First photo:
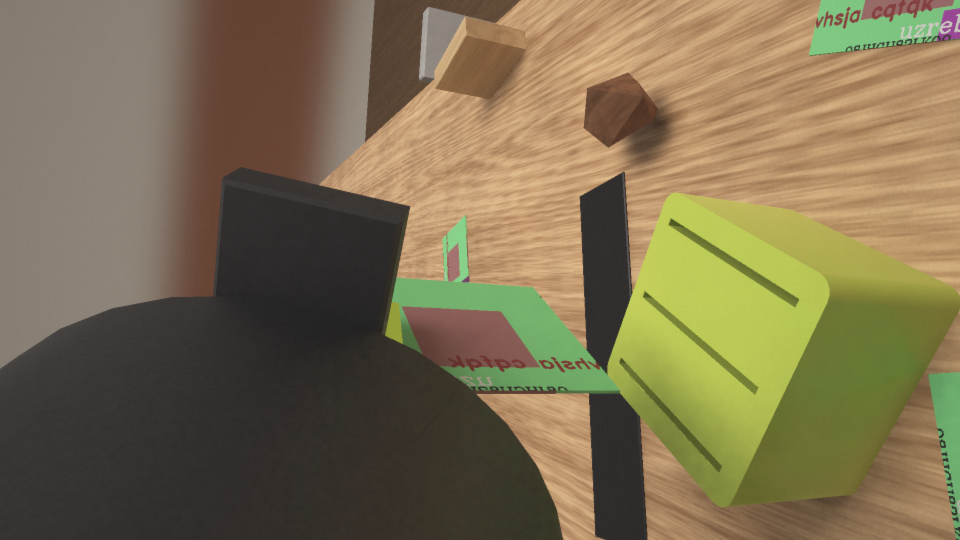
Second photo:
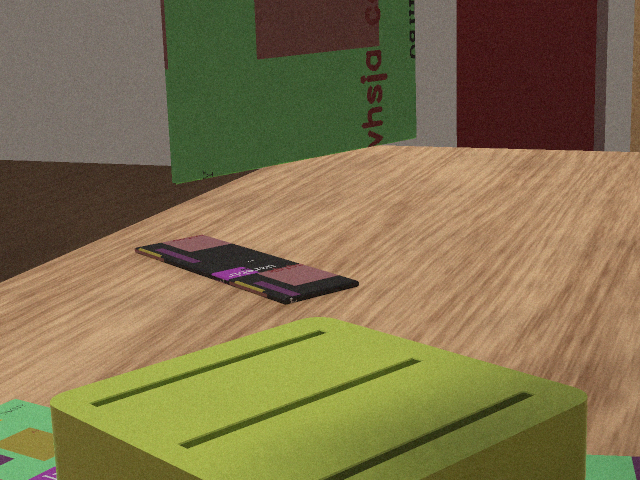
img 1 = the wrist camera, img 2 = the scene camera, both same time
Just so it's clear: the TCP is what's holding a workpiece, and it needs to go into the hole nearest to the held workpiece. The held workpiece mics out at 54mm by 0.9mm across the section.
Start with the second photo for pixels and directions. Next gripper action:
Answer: It's lined up and straight, so slide it straight in.
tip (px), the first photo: (571, 333)
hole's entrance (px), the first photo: (692, 336)
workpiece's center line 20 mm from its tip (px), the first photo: (504, 330)
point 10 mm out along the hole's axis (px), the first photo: (665, 335)
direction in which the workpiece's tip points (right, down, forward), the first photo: [0.92, 0.07, 0.39]
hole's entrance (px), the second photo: (310, 398)
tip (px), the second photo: (305, 159)
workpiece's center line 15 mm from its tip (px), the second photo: (302, 68)
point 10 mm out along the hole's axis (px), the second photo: (309, 344)
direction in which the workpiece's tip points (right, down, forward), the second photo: [0.03, 0.97, 0.24]
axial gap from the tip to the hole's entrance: 42.3 mm
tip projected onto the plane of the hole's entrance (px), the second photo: (313, 397)
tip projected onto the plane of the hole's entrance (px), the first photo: (694, 337)
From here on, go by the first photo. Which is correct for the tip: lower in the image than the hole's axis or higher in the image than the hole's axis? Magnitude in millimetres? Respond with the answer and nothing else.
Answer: 0.3 mm lower
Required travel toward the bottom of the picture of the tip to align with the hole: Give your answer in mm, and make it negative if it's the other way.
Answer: -0.3
